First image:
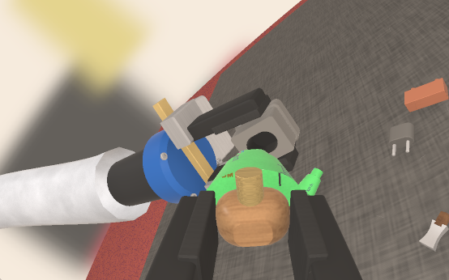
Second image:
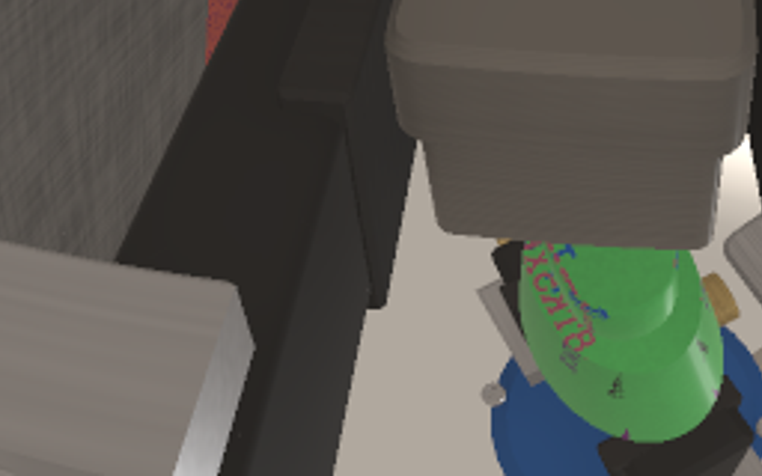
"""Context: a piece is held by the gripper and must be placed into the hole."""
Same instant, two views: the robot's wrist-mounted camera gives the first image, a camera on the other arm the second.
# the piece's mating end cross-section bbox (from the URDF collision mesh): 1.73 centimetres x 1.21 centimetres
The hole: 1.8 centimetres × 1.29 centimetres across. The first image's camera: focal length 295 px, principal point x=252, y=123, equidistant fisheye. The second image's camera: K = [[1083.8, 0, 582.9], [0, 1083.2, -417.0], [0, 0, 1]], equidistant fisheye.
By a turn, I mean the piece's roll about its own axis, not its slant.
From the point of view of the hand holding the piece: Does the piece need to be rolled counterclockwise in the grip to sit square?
No
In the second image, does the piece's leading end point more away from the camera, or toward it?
Toward
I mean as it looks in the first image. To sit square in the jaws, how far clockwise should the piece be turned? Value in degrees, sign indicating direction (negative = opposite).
+4
